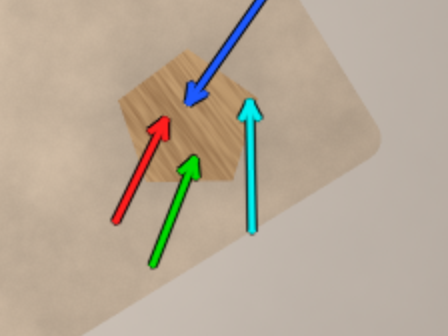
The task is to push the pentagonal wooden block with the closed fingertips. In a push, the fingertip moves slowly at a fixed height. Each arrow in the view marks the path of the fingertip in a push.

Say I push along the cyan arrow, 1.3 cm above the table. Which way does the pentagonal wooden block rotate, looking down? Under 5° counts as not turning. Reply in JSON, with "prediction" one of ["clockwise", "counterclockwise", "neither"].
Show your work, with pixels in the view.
The push goes from (252, 230) to (249, 102).
In the view, it goes mostly up.
The center of mass is at (187, 123).
The push's line passes right of the center of mass.
Pushing up, right of the center of mass, turns it counterclockwise.
Answer: {"prediction": "counterclockwise"}
